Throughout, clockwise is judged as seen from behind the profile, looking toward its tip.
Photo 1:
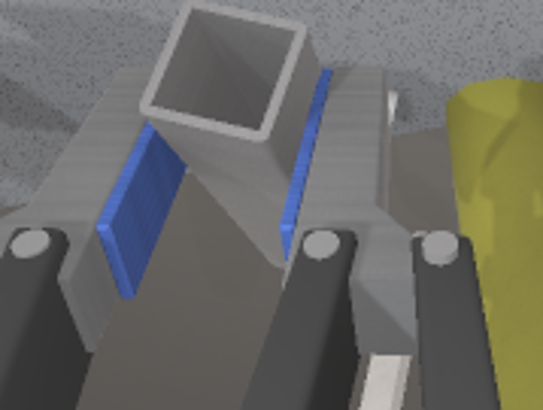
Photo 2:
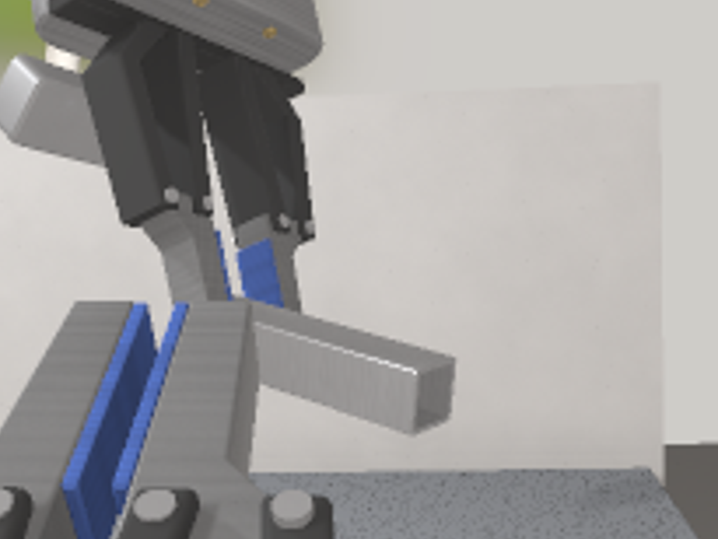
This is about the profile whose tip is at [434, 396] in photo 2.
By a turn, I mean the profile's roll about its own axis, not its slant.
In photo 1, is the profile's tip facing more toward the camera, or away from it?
Away
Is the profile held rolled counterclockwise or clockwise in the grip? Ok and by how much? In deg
Clockwise, 14°
